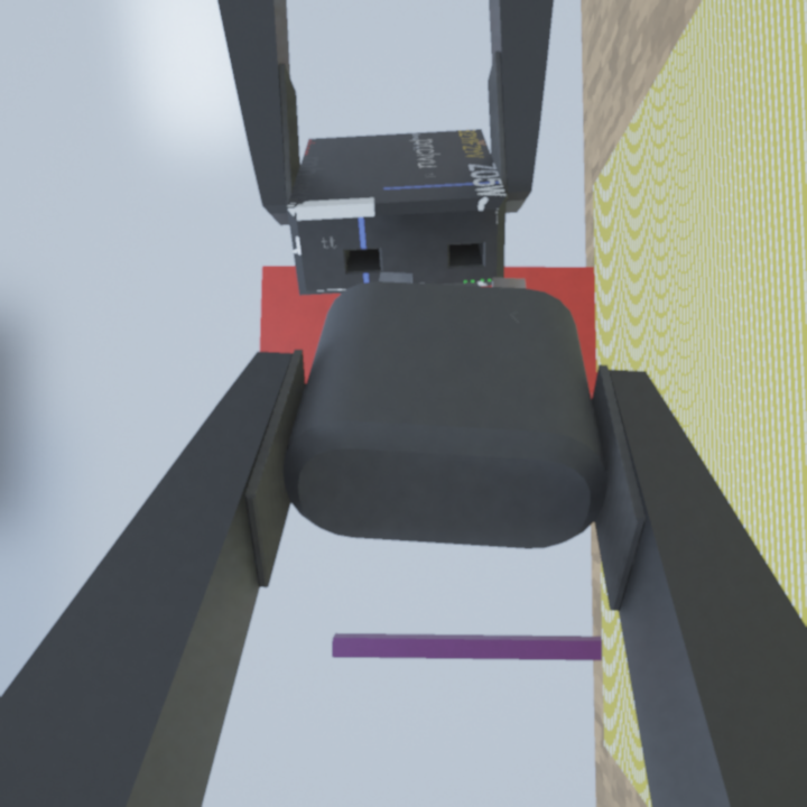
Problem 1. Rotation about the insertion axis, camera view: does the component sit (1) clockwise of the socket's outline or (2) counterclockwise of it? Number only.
1
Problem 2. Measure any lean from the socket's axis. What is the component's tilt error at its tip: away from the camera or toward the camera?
The tip is off by 2° toward the camera.
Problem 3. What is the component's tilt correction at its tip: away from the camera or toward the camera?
The tip needs 2° away from the camera.
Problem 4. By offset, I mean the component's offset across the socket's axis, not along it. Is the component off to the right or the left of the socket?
It's off to the right.
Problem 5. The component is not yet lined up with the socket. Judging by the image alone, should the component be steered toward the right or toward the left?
Toward the left
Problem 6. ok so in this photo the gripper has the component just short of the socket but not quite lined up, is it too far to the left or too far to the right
too far to the right
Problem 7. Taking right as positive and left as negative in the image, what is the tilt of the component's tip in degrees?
5°
